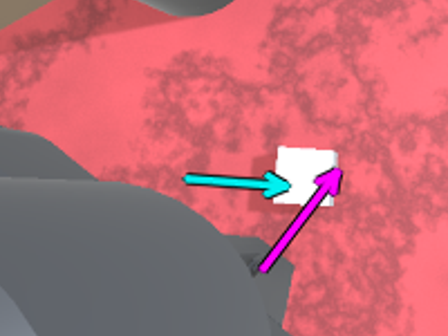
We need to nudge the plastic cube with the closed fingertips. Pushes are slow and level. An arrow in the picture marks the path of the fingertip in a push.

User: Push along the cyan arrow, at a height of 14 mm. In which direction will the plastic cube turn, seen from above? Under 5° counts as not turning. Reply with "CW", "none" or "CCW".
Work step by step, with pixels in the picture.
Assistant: The push goes from (187, 178) to (285, 186).
In the picture, it goes mostly right.
The center of mass is at (306, 177).
The push's line passes below the center of mass.
Pushing right, below the center of mass, turns it counterclockwise.
Answer: CCW
